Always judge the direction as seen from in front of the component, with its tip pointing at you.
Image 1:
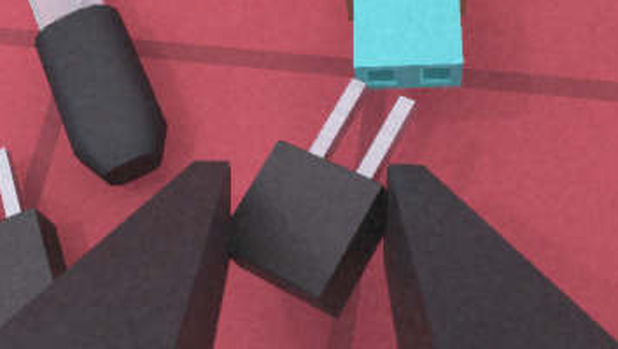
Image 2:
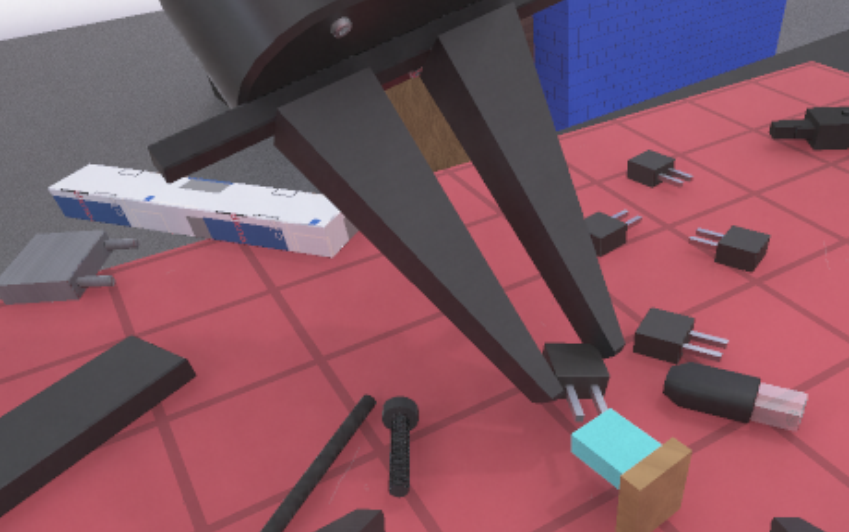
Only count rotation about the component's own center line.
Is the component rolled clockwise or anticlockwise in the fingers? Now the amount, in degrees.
Clockwise, 20.1 degrees

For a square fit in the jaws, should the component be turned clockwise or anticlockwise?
Anticlockwise
